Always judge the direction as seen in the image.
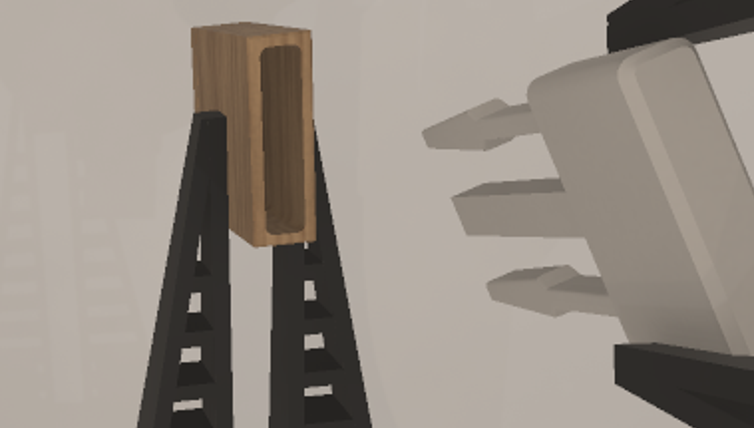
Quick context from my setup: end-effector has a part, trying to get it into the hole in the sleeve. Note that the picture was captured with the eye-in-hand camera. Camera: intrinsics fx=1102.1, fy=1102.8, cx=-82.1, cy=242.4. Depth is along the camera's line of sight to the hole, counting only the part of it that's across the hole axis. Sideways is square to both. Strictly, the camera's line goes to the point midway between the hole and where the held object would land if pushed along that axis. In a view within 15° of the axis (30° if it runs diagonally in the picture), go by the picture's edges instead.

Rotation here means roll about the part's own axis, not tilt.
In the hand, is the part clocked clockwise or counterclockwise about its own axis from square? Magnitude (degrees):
counterclockwise, 21°
